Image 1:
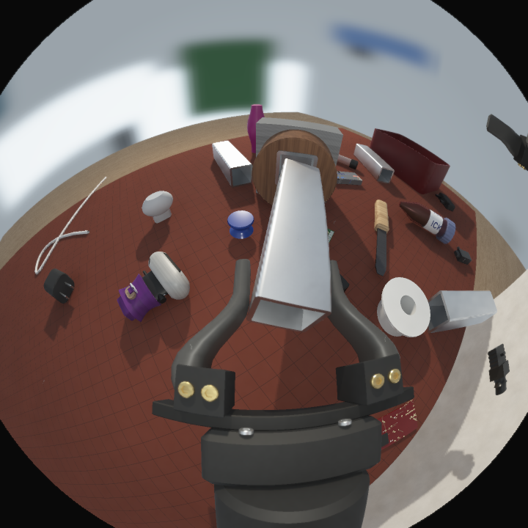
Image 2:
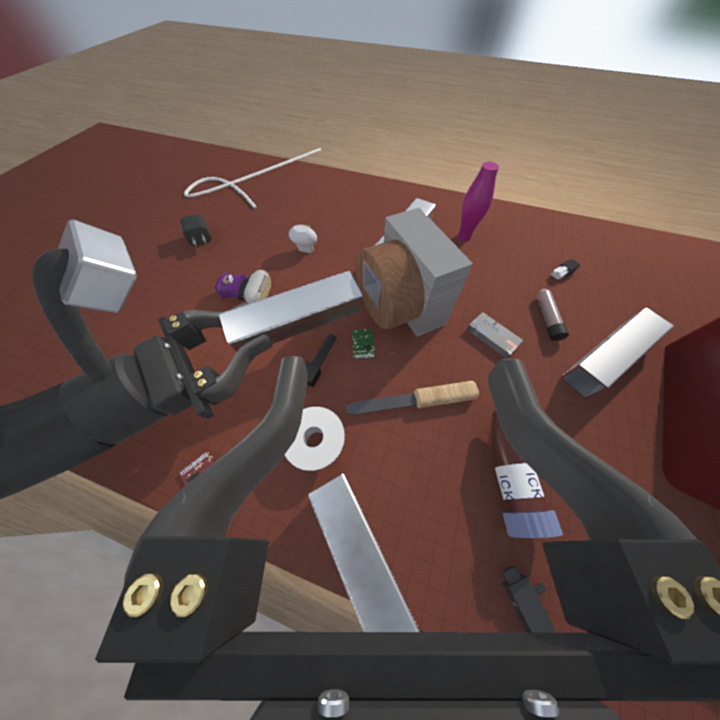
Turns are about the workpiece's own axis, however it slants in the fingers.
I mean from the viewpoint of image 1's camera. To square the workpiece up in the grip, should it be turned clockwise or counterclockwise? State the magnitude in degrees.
Counterclockwise, 10°

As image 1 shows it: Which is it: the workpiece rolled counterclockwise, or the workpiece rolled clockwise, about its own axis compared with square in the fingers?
Clockwise

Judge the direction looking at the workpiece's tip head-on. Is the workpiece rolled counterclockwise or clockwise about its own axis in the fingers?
Counterclockwise

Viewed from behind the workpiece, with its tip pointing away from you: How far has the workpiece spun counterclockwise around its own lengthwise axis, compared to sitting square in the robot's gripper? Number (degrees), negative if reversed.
-10
